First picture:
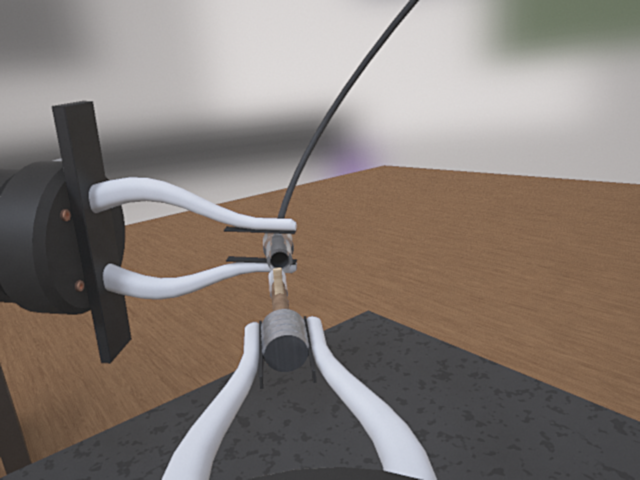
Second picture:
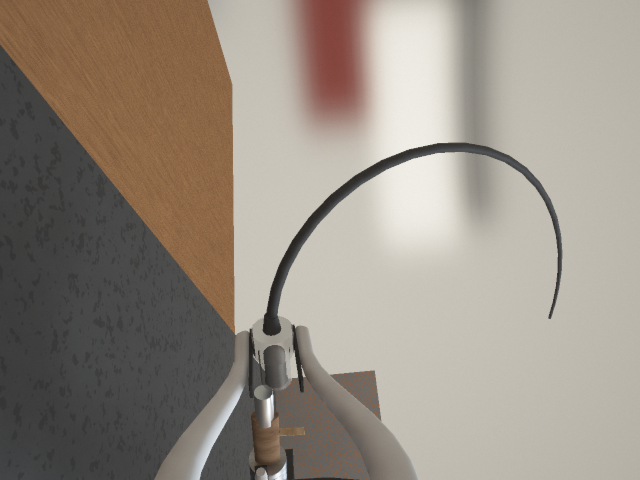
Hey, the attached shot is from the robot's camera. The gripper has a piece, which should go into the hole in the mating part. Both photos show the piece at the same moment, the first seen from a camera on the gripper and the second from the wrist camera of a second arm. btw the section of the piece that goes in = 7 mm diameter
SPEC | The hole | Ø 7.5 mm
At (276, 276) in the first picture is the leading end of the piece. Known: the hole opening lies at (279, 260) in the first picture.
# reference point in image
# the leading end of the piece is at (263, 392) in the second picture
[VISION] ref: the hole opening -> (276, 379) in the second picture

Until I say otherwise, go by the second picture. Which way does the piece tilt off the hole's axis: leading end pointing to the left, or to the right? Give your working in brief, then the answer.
Leading end at (263, 392)
50 mm back along its center line: (268, 471)
If it were straight, that would be at (272, 473)
The difference has a component of 3.8 px to the left
At about 2.44 px/mm, that's 3.8 / 2.44 = 1.6 mm
Its back end leans asin(1.6 / 50) = 2° that way, so its leading end points to the right
Final answer: right
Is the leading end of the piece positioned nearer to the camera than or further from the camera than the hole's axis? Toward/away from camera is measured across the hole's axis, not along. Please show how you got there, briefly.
The second picture: leading end at (263, 392), hole at (276, 379)
The first picture: leading end at (276, 276), hole at (279, 260)
Let g be the gap along the axis, d the offset away from the second picture's camera, and s the offset to the right in the second picture
s ≈ -5.1 mm
In the second picture it looks 4.0 mm out along the axis: 0.67 g - 0.74 d - 0.02 s = 4.0
In the first picture it looks -1.8 mm across the axis (right is positive): 1.0 d + 0.09 s = -1.8
Solving: g = 4.3 mm, d = -1.3 mm
Final answer: nearer
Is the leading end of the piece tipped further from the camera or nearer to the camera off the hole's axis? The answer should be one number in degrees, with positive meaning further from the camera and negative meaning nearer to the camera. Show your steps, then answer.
Leading end at (263, 392)
50 mm back along its center line: (268, 471)
If it were straight, that would be at (272, 473)
The difference has a component of 2.5 px further from the camera
At about 2.24 px/mm, that's 2.5 / 2.24 = 1.1 mm
Its back end leans asin(1.1 / 50) = 1° that way, so its leading end points nearer to the camera
Final answer: -1
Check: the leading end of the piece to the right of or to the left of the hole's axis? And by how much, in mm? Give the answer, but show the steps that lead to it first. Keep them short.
Leading end at (263, 392), hole at (276, 379)
Gap along the axis ≈ 4.4 mm
Pushed straight in, it lands at (262, 383)
Its miss has a component of 14.5 px to the left
Scale that way ≈ 2.83 px/mm
Offset = 14.5 / 2.83 = 5.1 mm
Final answer: 5.1 mm left
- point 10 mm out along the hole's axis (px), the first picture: (280, 270)
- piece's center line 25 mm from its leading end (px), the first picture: (280, 305)
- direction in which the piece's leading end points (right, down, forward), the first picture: [-0.13, -0.38, 0.92]
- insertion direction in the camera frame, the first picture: [-0.11, -0.35, 0.93]
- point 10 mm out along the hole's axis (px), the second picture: (278, 397)
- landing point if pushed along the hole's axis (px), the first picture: (276, 271)
